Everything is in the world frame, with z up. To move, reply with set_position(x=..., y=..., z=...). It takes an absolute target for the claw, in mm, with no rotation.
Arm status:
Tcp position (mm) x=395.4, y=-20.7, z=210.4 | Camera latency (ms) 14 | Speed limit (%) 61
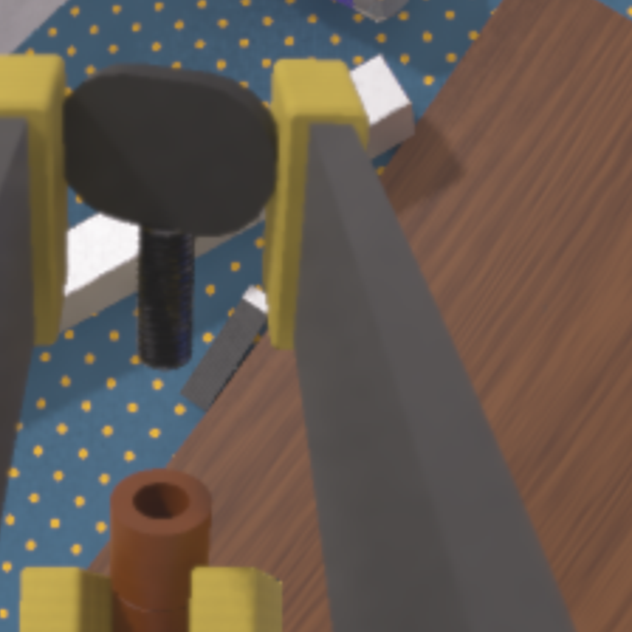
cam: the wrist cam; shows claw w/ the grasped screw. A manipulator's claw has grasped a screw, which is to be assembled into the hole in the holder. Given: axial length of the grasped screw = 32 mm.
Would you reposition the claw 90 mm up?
set_position(x=395.4, y=-20.7, z=300.4)
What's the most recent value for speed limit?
61%
